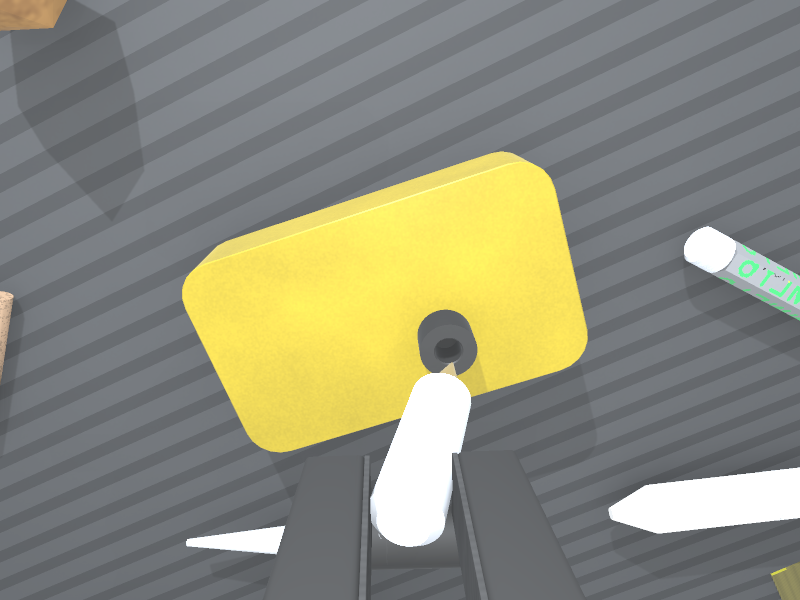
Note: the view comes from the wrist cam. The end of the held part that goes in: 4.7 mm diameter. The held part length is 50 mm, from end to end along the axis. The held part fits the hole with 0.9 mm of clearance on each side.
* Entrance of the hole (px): [448, 351]
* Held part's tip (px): [451, 363]
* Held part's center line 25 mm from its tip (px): [432, 428]
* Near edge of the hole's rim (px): [445, 339]
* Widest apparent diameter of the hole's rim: 27 px
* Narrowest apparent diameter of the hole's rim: 24 px
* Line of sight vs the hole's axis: 26 deg
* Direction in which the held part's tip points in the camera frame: [0.23, -0.40, 0.89]
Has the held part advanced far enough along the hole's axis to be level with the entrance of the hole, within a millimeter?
No
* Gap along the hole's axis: 6.6 mm
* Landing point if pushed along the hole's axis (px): [448, 351]
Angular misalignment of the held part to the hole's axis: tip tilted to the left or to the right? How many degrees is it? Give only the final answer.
Right, 16 deg
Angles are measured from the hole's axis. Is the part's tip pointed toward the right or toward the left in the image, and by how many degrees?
Toward the right, 16°
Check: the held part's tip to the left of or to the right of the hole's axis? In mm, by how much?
0.0 mm
